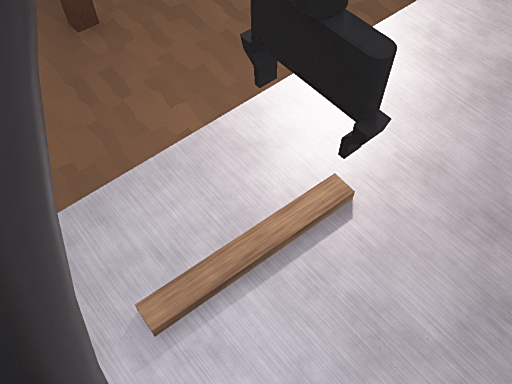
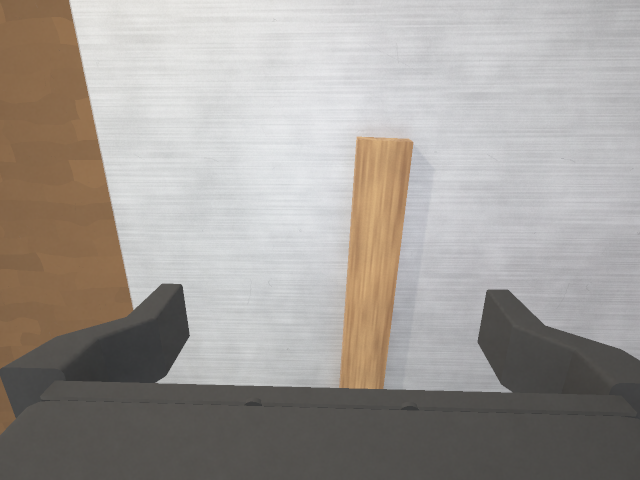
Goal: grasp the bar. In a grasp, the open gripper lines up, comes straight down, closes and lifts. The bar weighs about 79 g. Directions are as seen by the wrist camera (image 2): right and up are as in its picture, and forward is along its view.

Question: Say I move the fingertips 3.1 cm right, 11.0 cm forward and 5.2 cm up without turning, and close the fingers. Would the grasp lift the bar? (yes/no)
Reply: yes

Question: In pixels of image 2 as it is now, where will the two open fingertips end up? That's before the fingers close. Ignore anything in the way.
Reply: (293, 199) and (458, 200)

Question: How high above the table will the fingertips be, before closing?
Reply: 0.8 cm
